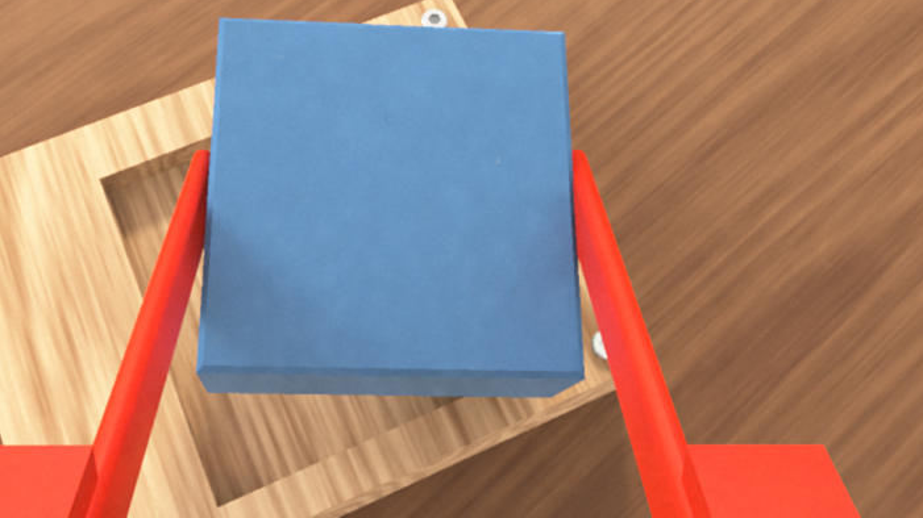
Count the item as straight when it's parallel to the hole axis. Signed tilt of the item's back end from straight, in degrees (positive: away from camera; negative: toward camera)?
-4°
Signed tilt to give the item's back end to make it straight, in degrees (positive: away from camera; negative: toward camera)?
+4°
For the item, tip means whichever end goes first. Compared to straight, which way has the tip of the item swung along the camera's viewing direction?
Away from the camera
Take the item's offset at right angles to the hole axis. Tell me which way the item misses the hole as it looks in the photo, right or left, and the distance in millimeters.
Right, 10.4 millimeters
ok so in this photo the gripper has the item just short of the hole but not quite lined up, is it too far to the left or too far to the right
too far to the right
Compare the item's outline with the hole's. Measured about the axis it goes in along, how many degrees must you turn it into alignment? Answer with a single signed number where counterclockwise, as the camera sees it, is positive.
+24 degrees
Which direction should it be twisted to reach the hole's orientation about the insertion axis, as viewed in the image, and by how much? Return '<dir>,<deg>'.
counterclockwise,24
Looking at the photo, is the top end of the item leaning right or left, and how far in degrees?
Right, 3°
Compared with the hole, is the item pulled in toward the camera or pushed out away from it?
Pushed out
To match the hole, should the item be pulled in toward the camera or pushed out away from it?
Pulled in
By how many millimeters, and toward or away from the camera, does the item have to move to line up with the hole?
1.6 mm toward the camera.
